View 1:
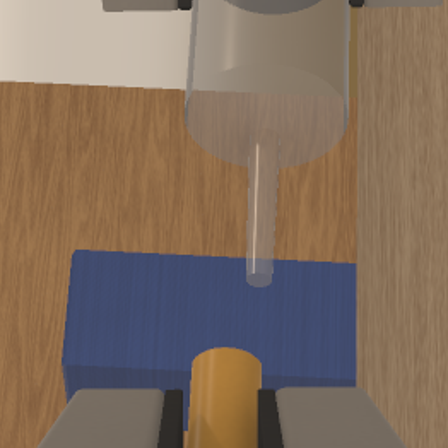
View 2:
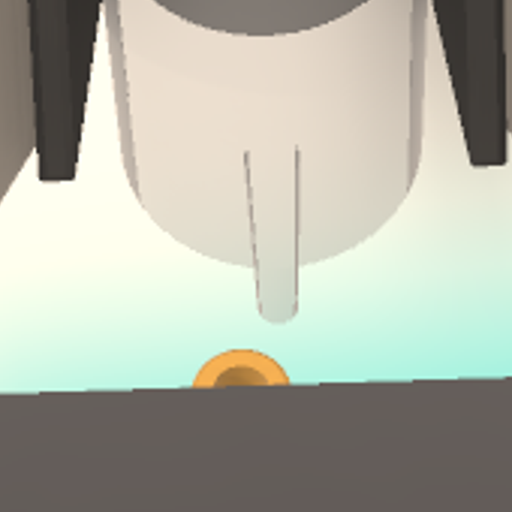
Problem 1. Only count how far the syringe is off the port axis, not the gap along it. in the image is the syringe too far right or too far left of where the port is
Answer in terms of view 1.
too far right

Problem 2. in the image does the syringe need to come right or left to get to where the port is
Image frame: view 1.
left

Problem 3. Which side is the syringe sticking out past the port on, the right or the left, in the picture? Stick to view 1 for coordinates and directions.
right

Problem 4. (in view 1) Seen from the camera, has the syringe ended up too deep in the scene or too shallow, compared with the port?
Too deep

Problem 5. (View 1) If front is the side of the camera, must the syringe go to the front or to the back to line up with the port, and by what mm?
To the front, 1 mm.
